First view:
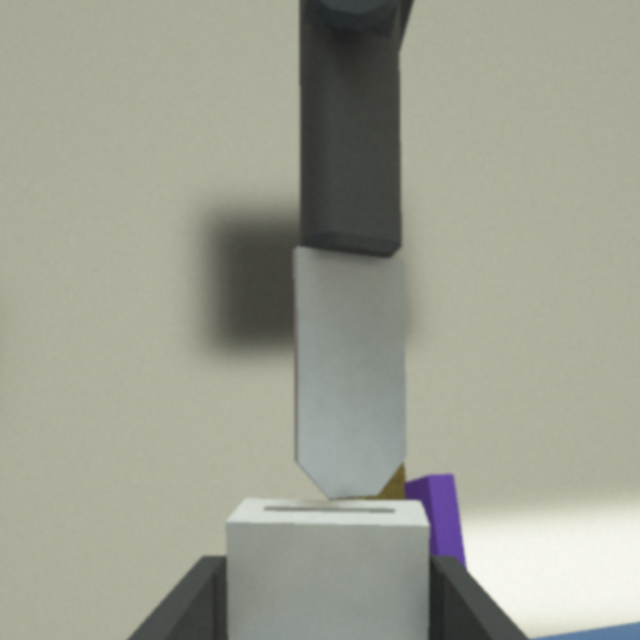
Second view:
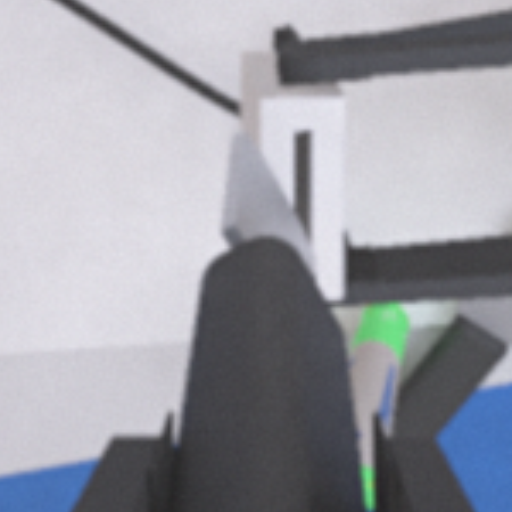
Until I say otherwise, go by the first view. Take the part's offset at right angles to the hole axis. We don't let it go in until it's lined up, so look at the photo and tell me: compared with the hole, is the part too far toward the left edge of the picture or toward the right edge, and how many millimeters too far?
Toward the right edge, 5 mm
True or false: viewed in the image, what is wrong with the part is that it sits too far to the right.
True
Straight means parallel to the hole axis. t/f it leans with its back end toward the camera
false
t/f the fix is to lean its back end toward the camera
true
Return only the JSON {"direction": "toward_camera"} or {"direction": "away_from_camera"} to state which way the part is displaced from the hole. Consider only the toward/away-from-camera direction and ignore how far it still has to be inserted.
{"direction": "away_from_camera"}
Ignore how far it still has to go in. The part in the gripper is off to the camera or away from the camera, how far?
Away from the camera, 5 mm.
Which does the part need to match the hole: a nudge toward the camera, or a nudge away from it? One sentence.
It needs a nudge toward the camera.
